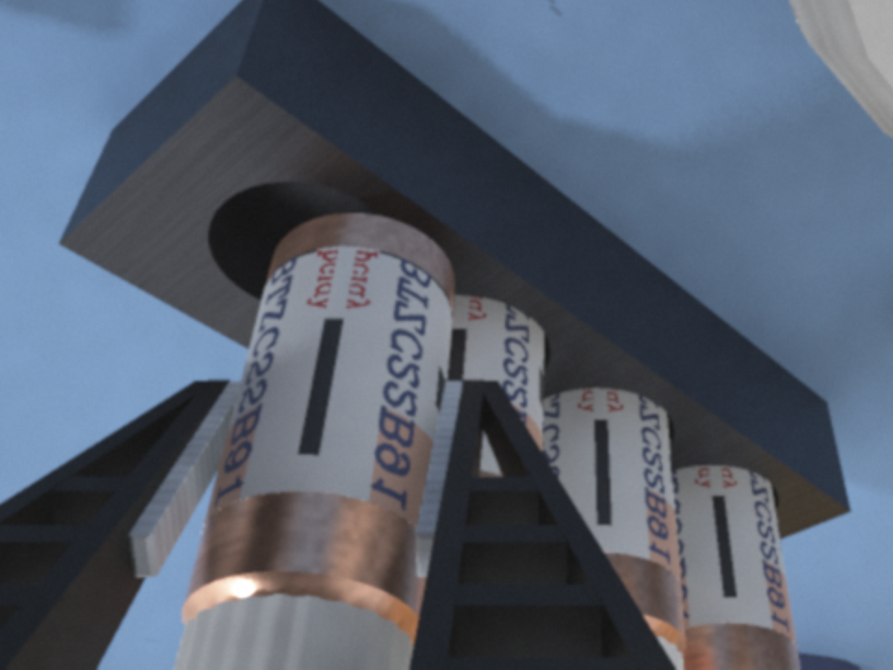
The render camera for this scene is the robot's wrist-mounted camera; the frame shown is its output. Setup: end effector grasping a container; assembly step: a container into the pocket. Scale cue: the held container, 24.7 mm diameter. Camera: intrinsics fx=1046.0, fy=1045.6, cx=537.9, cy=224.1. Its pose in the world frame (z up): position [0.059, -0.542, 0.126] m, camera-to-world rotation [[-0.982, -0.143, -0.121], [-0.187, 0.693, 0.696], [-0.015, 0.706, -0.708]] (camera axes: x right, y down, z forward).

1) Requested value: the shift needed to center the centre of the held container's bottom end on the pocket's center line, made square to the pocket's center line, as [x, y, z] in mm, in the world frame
[8.8, 2.6, 0.0]
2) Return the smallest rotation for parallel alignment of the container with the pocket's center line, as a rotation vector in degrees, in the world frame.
[0, 0, 0]
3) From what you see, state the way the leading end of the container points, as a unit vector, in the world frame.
[0.01, 0.01, -1.00]
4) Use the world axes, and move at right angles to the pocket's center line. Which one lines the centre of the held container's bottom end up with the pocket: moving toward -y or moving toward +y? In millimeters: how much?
+y, 3 mm
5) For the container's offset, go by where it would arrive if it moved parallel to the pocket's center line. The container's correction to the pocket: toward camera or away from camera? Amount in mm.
Away from camera, 3 mm.
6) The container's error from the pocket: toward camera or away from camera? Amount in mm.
Toward camera, 3 mm.
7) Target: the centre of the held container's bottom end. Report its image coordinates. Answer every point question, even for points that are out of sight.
[365, 267]
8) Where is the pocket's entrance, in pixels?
[305, 251]
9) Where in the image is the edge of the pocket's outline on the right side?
[399, 270]
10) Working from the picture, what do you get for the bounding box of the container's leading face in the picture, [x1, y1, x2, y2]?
[289, 214, 440, 315]
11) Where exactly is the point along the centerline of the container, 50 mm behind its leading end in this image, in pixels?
[305, 620]
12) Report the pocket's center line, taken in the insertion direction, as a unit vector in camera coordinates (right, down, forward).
[0.02, -0.71, 0.71]
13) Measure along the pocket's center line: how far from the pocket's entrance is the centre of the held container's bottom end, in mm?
4 mm
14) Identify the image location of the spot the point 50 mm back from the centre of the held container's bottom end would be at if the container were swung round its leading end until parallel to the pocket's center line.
[302, 621]
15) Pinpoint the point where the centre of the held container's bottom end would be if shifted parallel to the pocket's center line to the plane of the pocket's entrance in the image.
[369, 247]
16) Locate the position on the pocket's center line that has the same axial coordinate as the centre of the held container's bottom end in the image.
[300, 271]
